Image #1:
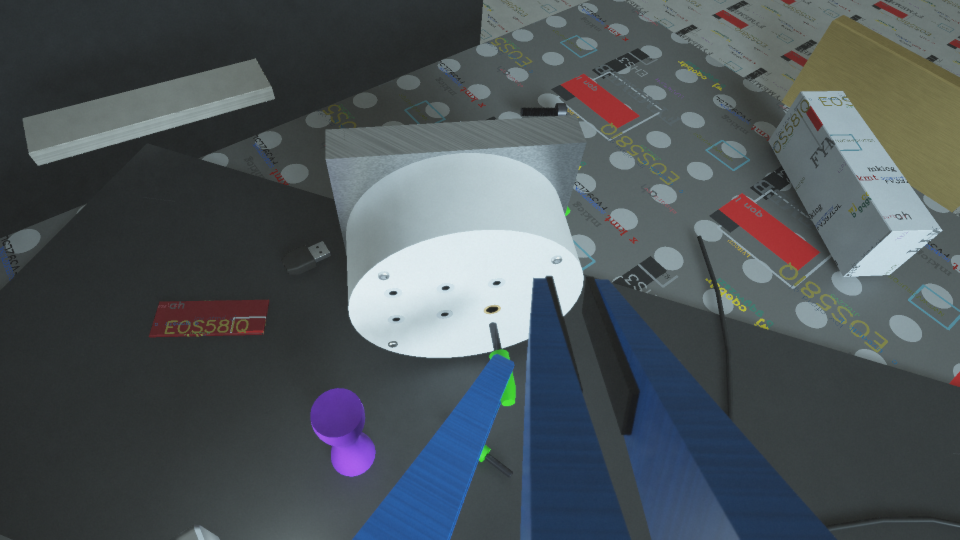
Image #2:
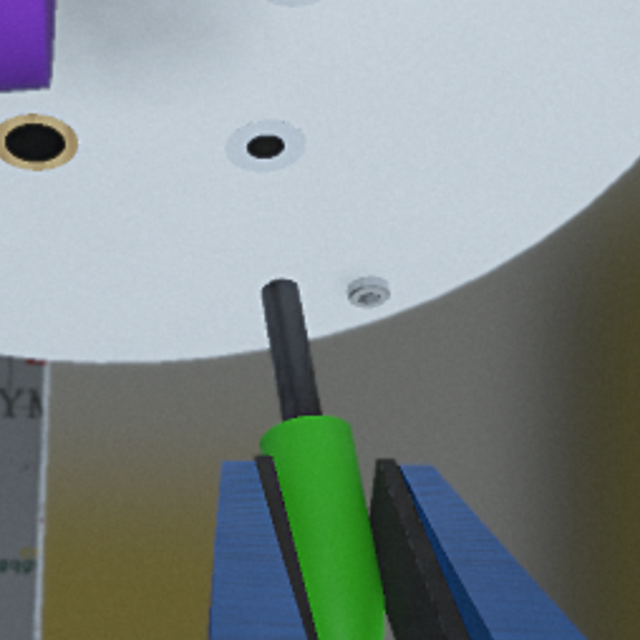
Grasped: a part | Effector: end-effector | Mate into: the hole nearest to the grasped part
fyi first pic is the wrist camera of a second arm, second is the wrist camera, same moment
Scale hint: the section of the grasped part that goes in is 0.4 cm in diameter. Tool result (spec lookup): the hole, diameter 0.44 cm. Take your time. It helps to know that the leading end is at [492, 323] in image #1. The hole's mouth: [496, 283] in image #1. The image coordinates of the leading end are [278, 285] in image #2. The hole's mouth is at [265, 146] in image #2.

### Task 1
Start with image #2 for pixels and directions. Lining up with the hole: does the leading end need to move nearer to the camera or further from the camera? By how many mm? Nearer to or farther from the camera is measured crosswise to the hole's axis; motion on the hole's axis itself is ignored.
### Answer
6.1 mm further
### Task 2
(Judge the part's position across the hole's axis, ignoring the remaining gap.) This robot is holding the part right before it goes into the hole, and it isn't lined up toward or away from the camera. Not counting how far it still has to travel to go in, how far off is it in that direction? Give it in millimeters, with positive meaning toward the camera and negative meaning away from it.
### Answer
+6.1 mm
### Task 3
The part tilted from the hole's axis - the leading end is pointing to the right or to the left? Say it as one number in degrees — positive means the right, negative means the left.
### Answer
-6
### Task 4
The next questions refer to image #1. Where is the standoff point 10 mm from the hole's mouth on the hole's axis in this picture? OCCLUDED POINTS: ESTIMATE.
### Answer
[500, 299]
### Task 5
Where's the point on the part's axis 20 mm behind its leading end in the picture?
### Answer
[499, 358]
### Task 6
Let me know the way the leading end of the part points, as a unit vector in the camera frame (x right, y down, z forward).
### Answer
[-0.14, -0.76, 0.63]
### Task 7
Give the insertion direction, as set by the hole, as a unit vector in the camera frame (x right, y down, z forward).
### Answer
[-0.15, -0.82, 0.55]
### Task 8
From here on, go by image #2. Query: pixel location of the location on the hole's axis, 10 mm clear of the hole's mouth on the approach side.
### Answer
[269, 217]
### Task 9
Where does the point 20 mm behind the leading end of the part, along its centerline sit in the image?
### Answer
[308, 456]
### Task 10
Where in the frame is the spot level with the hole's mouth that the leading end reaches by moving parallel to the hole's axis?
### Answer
[269, 110]
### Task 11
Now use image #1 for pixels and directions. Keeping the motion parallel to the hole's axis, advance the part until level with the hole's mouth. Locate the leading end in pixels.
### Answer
[484, 284]
